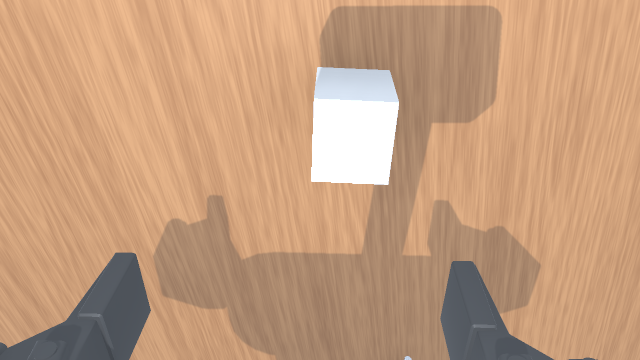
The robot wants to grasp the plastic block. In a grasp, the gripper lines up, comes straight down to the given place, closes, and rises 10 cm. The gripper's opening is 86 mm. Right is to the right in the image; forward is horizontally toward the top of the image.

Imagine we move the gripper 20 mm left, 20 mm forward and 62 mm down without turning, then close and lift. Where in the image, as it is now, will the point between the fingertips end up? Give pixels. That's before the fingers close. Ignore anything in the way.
(252, 127)

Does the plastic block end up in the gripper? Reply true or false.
false
